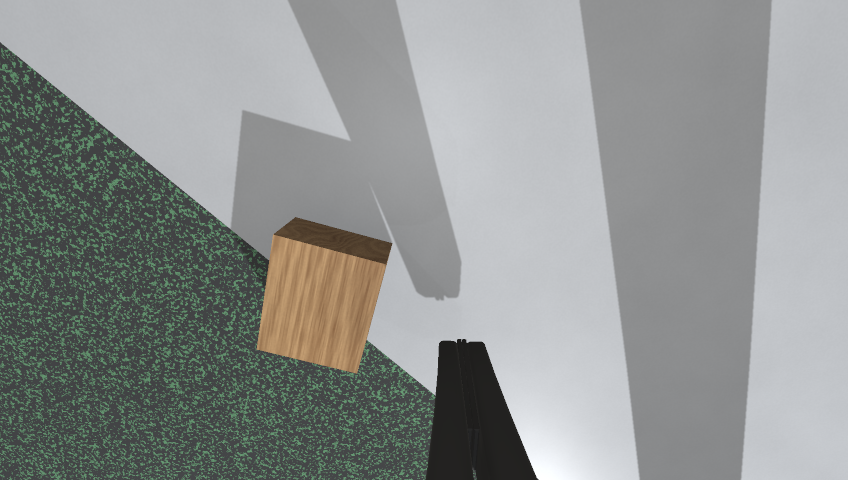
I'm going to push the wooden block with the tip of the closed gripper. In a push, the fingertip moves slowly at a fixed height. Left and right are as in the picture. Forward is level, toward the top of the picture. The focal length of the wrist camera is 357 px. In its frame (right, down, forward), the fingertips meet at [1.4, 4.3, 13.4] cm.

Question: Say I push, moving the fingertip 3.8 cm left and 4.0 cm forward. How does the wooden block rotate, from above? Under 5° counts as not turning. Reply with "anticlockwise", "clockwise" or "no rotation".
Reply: anticlockwise

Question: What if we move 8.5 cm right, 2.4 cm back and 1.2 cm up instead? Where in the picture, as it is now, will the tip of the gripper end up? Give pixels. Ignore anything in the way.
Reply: [696, 436]
